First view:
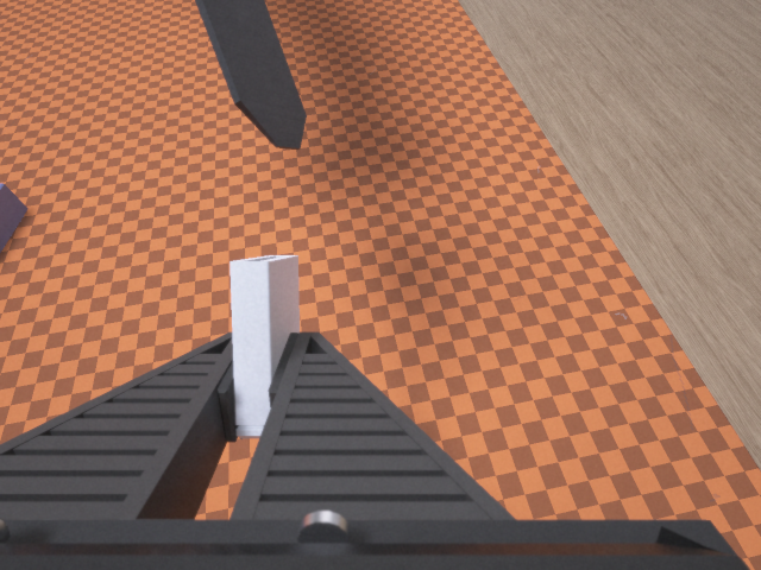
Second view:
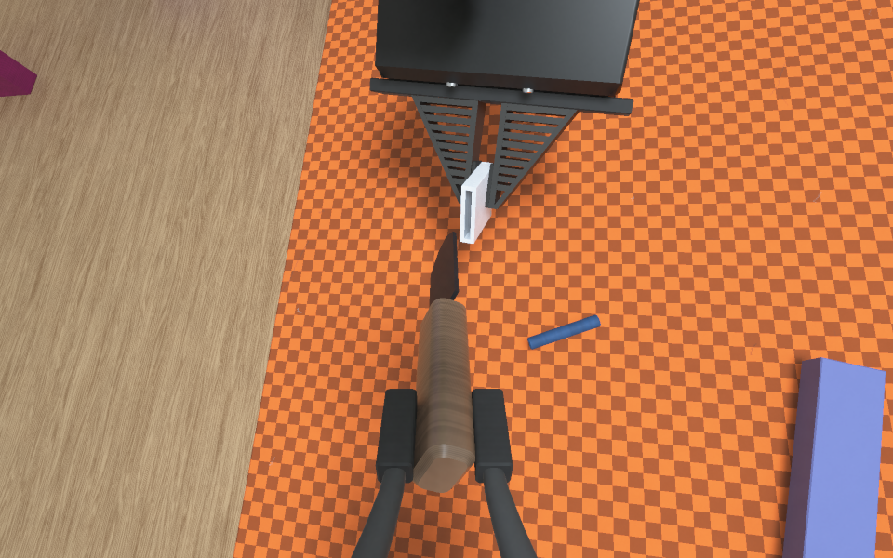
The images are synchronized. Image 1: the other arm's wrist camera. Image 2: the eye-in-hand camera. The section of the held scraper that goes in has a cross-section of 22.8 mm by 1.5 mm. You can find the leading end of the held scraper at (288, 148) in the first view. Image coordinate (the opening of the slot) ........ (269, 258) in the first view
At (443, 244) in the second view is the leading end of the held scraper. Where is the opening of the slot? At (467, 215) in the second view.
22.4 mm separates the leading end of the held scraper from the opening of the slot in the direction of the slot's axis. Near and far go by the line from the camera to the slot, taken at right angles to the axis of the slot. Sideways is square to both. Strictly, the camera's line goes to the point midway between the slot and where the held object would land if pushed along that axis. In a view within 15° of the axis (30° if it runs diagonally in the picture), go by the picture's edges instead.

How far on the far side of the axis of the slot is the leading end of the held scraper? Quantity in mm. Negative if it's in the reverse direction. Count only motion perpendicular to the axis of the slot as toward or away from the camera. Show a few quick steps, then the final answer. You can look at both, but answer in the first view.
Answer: The first view: leading end at (288, 148), slot at (269, 258)
The second view: leading end at (443, 244), slot at (467, 215)
Let g be the gap along the axis, d the offset away from the first view's camera, and s the offset to the right in the first view
s ≈ 4.4 mm
In the first view it looks 22.5 mm out along the axis: 1.0 g + 0.04 d = 22.5
In the second view it looks -1.4 mm across the axis (right is positive): 0.68 d - 0.74 s = -1.4
Solving: g = 22.4 mm, d = 2.7 mm
=> 2.7
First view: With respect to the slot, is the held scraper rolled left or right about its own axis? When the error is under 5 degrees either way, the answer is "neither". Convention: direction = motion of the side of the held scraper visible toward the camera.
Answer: Left
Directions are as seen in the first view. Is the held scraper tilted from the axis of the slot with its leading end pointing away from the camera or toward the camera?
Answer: Toward
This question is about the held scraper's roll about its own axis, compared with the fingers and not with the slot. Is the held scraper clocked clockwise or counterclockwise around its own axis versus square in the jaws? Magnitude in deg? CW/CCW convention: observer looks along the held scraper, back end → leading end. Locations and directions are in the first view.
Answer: 24 degrees clockwise
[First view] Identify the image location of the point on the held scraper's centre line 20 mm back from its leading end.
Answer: (253, 53)
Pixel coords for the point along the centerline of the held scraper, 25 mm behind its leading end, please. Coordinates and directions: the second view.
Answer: (442, 278)
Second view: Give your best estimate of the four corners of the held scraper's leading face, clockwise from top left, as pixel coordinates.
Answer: (446, 236), (447, 237), (440, 252), (438, 251)
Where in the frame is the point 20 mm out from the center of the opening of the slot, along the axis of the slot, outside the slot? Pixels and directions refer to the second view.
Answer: (453, 235)
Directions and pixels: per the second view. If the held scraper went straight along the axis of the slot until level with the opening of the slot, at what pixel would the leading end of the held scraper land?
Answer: (459, 221)
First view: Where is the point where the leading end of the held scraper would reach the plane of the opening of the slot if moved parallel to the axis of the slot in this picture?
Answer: (290, 257)
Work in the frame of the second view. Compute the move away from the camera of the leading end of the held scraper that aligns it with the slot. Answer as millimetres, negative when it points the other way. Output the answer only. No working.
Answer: -4.9
